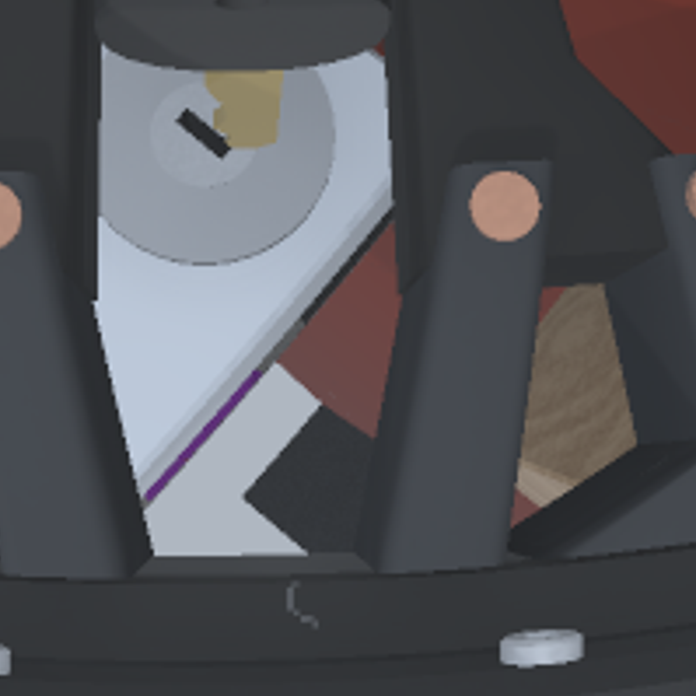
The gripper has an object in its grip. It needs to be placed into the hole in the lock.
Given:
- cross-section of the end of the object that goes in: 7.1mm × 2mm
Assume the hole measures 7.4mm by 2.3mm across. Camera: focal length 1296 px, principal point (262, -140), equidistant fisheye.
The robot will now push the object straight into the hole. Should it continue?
No. Turn the object 41 deg clockwise, as seen from its rear end. Shift the object 4.8 mm to the left and 3.6 mm toward the top of the picture. Then push it straight in.
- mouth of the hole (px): (204, 133)
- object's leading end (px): (244, 140)
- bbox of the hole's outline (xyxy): [174, 107, 233, 160]
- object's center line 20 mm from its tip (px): (243, 94)
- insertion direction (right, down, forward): [-0.01, 0.45, 0.89]
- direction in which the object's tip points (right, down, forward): [-0.01, 0.43, 0.90]
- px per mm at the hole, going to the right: 8.3
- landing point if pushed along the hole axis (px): (244, 162)
